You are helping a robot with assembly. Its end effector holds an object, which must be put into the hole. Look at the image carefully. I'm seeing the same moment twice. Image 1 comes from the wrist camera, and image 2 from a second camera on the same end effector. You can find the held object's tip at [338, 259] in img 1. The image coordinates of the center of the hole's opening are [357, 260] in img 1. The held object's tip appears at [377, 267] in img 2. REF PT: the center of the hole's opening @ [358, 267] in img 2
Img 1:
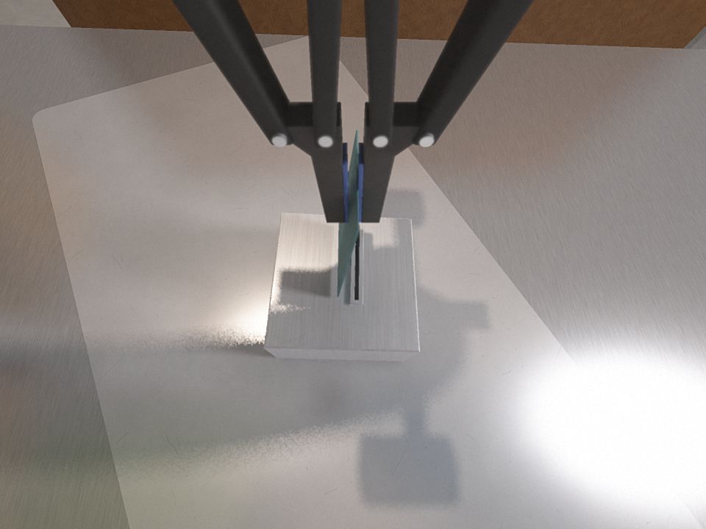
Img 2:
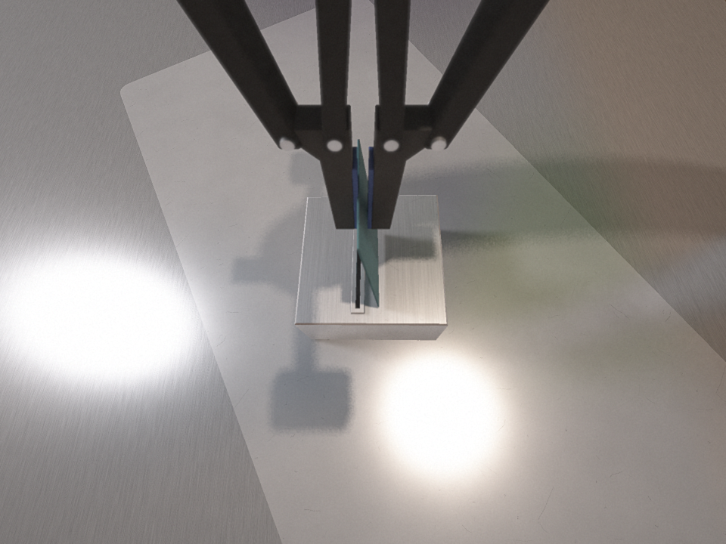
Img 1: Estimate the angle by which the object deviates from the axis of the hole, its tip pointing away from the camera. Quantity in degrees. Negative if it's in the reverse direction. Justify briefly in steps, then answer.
Tip at [338, 259]
50 mm back along its center line: [347, 220]
If it were straight, that would be at [340, 220]
The difference has a component of 1.6 px further from the camera
At about 1.62 px/mm, that's 1.6 / 1.62 = 1.0 mm
Its back end leans asin(1.0 / 50) = 1° that way, so its tip points nearer to the camera
Answer: -1
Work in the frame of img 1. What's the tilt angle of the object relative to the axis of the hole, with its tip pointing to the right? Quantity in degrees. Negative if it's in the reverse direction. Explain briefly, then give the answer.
Tip at [338, 259]
50 mm back along its center line: [347, 220]
If it were straight, that would be at [340, 220]
The difference has a component of 7.1 px to the right
At about 1.87 px/mm, that's 7.1 / 1.87 = 3.8 mm
Its back end leans asin(3.8 / 50) = 4° that way, so its tip points to the left
Answer: -4
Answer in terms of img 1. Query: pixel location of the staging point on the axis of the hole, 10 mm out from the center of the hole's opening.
[358, 254]
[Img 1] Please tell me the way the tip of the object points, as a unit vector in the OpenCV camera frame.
[-0.14, 0.40, 0.91]
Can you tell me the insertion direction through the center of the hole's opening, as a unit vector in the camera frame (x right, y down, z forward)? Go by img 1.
[-0.06, 0.39, 0.92]
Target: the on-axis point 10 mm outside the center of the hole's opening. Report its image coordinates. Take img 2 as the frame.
[357, 261]
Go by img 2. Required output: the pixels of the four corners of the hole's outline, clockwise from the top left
[357, 230], [361, 230], [359, 308], [355, 308]
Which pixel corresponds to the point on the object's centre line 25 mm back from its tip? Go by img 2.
[373, 251]
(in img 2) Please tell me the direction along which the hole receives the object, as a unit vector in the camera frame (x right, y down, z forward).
[0.06, 0.38, 0.93]
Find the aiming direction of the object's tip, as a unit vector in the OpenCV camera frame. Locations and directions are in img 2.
[0.14, 0.36, 0.92]
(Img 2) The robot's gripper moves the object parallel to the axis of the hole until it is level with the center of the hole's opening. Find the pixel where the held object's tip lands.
[377, 267]
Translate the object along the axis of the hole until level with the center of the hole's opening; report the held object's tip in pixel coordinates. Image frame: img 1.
[338, 259]
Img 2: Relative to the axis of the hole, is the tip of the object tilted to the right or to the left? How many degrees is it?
4° right
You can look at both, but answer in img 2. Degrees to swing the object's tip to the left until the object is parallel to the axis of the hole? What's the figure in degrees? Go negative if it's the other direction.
4
